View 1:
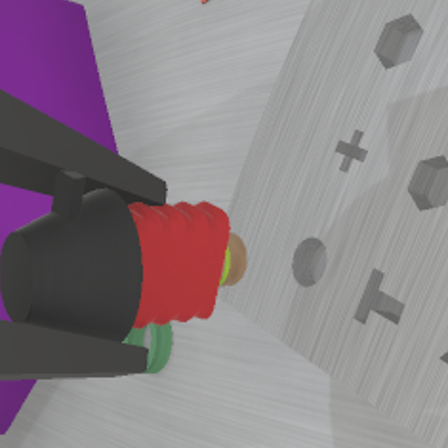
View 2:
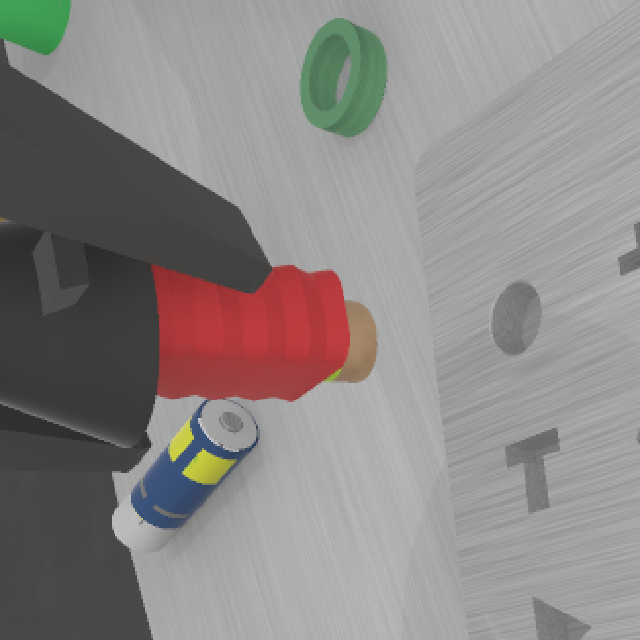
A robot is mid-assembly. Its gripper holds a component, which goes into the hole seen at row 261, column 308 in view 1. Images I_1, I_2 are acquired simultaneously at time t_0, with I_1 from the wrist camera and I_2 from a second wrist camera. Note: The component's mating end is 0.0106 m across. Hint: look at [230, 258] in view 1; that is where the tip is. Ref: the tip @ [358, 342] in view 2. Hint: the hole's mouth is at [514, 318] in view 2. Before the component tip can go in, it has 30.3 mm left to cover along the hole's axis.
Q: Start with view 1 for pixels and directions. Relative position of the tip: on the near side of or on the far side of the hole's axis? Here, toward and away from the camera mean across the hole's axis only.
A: Near side

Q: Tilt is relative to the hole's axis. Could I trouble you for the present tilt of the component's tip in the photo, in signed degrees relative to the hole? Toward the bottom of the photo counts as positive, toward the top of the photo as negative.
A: -9°

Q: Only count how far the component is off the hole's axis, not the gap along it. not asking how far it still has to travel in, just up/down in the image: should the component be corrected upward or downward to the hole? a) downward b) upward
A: b

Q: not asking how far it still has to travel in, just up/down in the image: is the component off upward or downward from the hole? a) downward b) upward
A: a
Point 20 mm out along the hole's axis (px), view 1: [242, 250]
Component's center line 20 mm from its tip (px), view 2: [202, 331]
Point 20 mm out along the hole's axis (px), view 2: [411, 289]
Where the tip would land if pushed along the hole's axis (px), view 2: [524, 378]
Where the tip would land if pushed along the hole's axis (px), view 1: [336, 275]

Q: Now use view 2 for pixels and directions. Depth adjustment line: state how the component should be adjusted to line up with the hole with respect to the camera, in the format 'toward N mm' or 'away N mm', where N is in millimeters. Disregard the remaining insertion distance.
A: away 5.0 mm

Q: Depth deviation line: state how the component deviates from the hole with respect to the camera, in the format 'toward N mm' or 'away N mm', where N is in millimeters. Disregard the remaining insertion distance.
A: toward 5.0 mm
